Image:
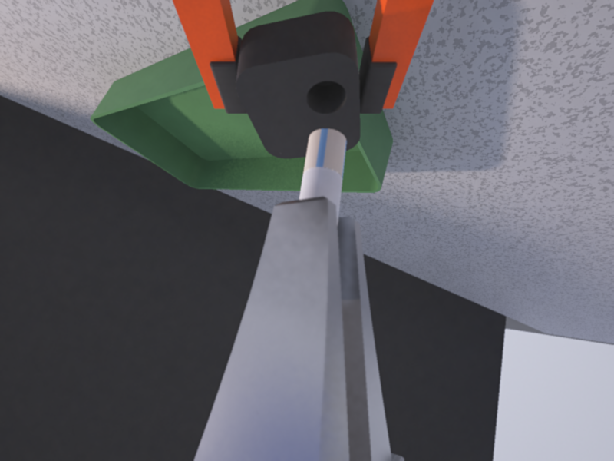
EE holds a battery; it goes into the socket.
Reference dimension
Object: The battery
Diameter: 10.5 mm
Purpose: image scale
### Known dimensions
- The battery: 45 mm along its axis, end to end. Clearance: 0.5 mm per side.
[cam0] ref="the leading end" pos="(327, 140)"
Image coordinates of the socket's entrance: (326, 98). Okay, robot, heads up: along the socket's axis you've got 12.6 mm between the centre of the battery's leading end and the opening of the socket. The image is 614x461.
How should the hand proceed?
Tilt the battery's back end 8.4° right and 2.8° towards the camera, pivoting on its leading end. Shift the battery 2.6 mm towards the camera. Then guide it straight in.

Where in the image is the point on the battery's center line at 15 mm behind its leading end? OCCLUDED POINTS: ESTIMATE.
(321, 187)

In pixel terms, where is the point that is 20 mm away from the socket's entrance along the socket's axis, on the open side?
(328, 155)

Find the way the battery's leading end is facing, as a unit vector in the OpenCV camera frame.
[0.14, -0.94, 0.32]

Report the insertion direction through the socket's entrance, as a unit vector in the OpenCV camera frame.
[0.00, -0.93, 0.38]

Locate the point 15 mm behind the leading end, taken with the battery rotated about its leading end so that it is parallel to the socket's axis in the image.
(329, 186)

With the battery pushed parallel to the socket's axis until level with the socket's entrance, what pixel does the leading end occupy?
(326, 105)
